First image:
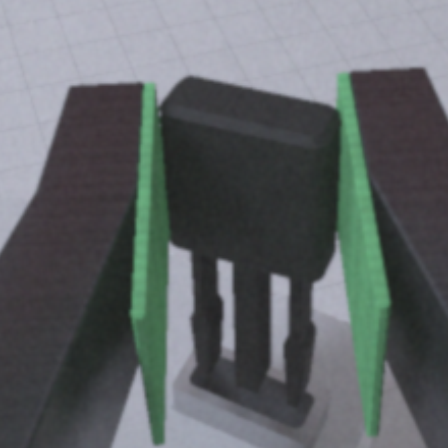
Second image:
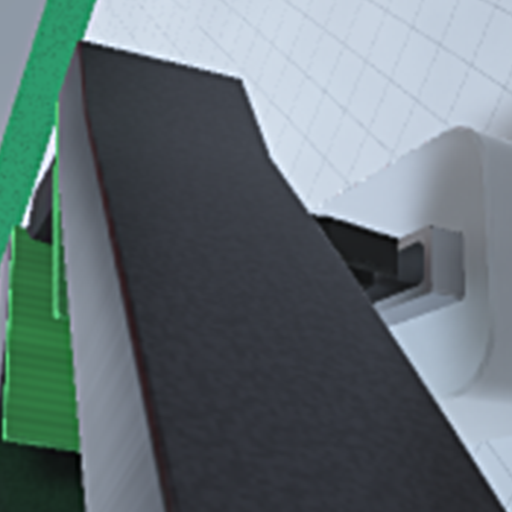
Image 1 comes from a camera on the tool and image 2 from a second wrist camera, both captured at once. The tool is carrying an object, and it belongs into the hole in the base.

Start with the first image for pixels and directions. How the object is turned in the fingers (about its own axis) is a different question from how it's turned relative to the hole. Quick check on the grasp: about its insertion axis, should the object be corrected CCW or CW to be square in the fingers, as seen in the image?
CCW
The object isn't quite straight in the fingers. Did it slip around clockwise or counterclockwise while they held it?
It slipped around clockwise, 24 degrees.
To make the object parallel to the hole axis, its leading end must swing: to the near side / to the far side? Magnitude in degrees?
6 deg to the far side
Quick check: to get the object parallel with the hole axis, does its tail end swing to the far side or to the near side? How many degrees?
6 deg to the near side
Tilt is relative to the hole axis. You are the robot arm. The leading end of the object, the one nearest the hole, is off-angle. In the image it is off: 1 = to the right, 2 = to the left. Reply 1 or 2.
1
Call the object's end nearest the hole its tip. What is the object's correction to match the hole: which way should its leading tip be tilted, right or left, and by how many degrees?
Left, 3 degrees
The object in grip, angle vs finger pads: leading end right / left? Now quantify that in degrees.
1 deg left
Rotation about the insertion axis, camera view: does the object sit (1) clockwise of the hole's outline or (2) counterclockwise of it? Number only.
2
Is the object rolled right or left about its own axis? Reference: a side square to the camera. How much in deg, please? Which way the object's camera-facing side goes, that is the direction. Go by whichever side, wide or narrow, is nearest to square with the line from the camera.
22 deg left
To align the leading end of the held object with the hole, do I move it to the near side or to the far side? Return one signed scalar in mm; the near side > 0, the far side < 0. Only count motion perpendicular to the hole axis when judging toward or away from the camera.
0.0
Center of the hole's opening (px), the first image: [251, 389]
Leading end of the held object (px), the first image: [253, 377]
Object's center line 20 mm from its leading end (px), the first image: [252, 278]
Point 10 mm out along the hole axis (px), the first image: [254, 349]
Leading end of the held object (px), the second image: [370, 273]
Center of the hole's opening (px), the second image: [385, 277]
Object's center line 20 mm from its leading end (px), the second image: [244, 239]
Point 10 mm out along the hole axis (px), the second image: [328, 265]
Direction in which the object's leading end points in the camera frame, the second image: [0.95, 0.26, 0.15]
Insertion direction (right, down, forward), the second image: [0.94, 0.21, 0.26]
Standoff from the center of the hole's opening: 2.9 mm
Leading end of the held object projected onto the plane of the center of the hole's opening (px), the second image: [385, 276]
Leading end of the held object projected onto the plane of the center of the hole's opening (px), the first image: [252, 389]
